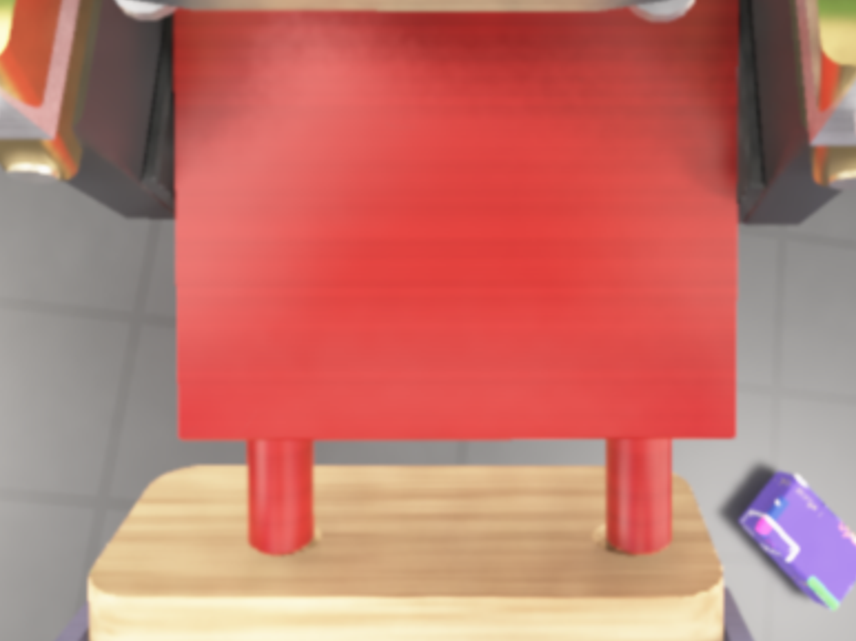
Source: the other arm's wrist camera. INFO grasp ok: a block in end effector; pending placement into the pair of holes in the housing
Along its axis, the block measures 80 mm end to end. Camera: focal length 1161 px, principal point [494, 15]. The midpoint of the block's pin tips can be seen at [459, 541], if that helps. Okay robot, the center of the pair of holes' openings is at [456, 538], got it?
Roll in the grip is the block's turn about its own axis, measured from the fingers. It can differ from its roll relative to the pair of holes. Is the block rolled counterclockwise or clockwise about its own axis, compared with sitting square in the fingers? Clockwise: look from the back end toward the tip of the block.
counterclockwise
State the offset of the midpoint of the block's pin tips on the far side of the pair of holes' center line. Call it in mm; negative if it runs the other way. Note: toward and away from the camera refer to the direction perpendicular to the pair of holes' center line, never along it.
-6.2
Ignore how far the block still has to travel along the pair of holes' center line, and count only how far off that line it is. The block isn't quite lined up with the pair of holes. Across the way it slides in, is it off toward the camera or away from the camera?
toward
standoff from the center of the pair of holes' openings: 2.6 mm
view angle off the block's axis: 63.6 deg
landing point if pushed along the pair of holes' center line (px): [459, 562]
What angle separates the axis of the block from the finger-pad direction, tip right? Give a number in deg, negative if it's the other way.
0.2
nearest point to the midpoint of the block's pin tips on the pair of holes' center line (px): [456, 517]
